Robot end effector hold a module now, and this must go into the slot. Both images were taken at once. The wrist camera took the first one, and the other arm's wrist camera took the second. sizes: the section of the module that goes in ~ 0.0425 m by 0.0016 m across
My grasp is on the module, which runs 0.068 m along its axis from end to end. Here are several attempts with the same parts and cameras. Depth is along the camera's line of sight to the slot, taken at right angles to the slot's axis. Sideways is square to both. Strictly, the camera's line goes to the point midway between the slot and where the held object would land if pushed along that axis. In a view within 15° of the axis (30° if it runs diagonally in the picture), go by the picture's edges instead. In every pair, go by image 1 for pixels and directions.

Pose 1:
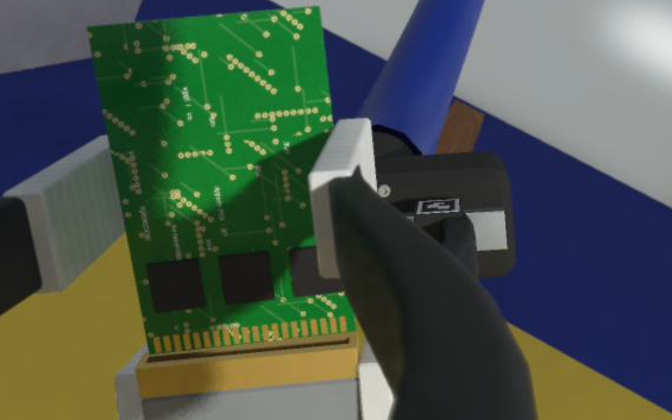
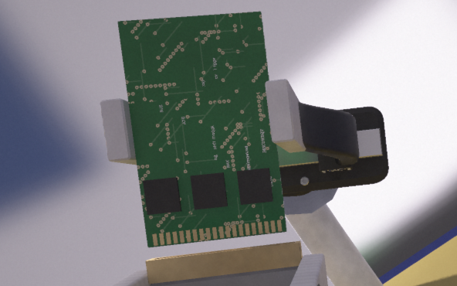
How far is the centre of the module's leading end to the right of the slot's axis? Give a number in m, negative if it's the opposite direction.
0.0014
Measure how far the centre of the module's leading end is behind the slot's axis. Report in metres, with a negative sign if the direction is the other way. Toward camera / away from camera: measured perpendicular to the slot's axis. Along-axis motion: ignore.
-0.0027
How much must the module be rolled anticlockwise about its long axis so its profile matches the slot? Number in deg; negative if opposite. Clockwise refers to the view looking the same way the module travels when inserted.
-1
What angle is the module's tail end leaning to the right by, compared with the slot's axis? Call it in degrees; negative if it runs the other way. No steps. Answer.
0
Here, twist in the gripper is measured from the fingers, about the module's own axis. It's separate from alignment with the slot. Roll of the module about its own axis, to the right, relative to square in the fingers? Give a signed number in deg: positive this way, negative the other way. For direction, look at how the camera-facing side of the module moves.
6

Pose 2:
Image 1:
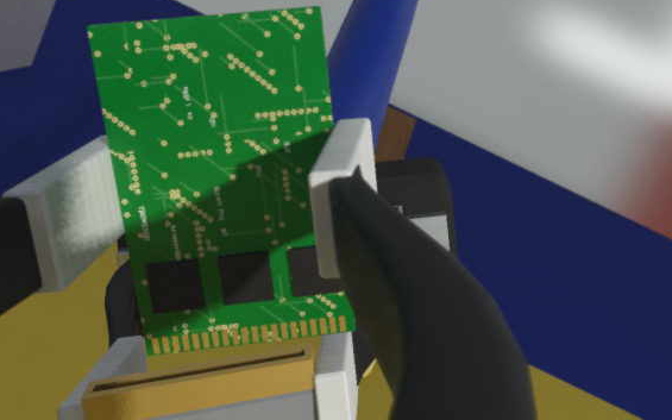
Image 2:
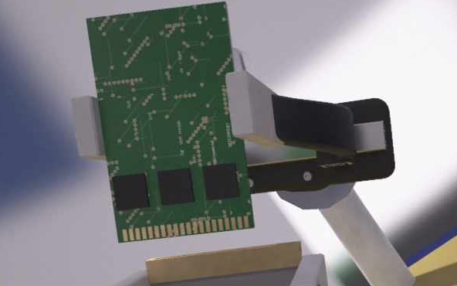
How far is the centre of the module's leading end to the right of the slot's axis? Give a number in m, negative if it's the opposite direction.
0.0109
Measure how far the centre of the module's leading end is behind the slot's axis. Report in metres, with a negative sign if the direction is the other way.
-0.0045
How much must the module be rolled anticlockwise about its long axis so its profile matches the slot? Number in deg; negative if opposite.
5
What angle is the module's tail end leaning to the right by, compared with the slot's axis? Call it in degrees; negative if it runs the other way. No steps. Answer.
0
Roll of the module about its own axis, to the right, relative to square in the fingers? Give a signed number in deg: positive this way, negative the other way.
6

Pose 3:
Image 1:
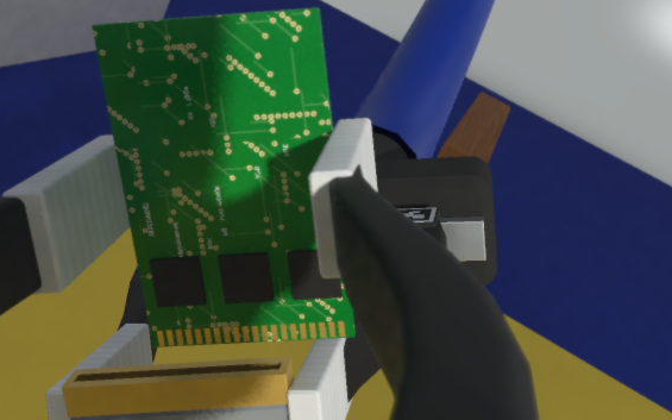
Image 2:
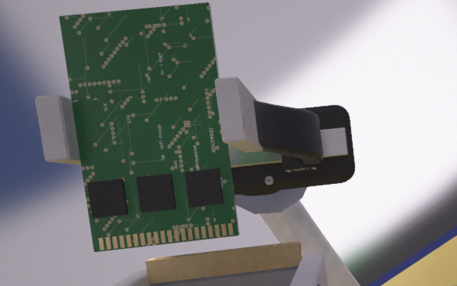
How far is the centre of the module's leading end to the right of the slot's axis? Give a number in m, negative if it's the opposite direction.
0.0156
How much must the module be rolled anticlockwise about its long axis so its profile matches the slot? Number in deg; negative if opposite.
1
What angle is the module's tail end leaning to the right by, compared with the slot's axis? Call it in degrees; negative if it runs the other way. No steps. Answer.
0
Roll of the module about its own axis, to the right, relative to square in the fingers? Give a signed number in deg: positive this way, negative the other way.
0
